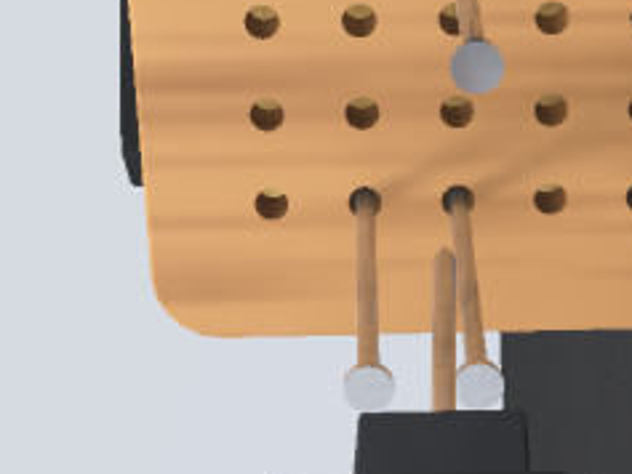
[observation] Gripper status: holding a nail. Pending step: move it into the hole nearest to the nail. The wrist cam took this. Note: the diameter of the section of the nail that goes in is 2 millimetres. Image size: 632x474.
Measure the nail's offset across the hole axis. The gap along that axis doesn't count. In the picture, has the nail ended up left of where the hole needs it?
Yes
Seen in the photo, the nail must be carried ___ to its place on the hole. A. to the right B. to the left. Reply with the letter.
A
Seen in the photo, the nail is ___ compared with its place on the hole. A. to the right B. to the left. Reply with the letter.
B
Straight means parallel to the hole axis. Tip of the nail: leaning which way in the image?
Right
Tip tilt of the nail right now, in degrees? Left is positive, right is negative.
-2°
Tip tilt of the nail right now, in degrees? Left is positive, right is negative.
-2°
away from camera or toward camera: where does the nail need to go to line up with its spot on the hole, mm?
away from camera, 2 mm
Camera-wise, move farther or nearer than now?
Farther
